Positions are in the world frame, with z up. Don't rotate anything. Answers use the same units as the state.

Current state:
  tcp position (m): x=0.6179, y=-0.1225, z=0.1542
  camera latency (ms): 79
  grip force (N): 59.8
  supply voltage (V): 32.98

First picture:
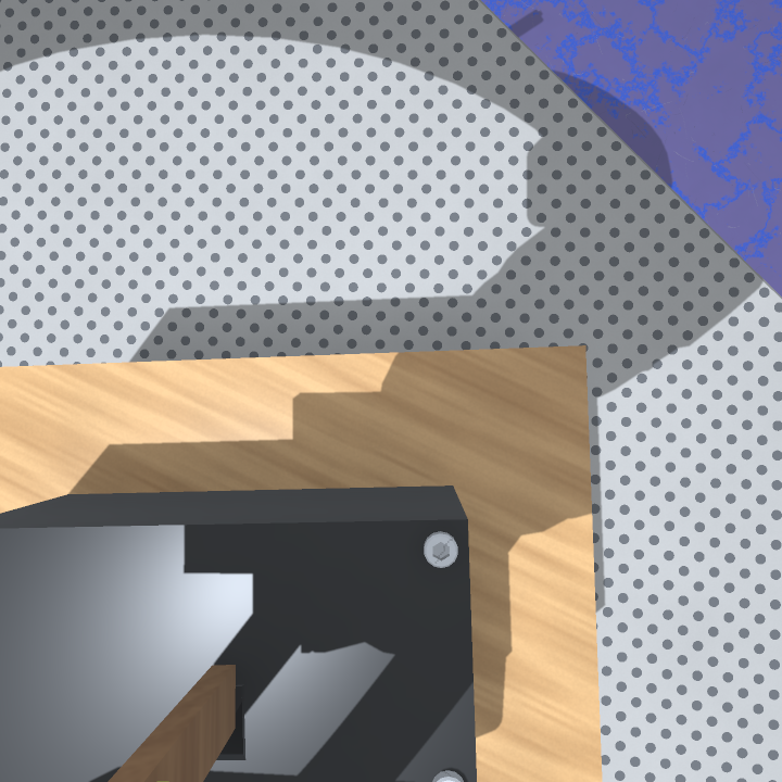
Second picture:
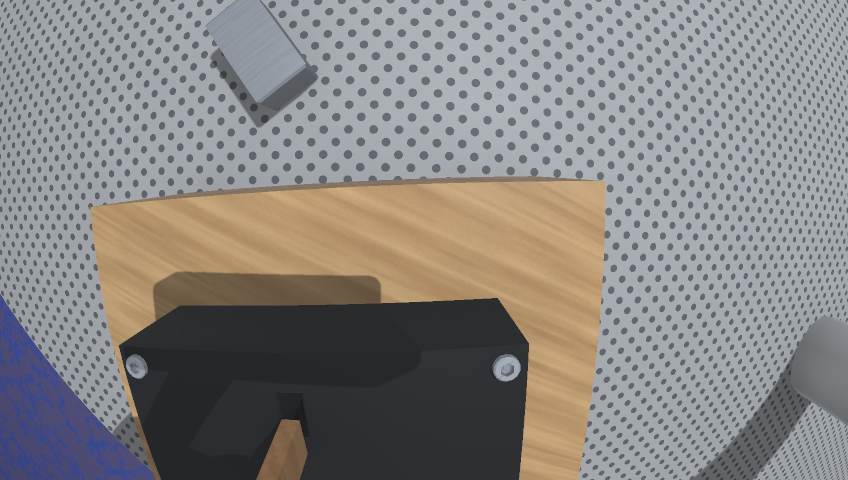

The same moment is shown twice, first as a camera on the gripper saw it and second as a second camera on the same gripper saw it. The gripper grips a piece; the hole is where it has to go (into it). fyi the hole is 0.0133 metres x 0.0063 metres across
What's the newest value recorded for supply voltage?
32.98 V

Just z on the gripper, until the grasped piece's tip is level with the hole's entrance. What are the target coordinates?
x=0.6179, y=-0.1225, z=0.1532
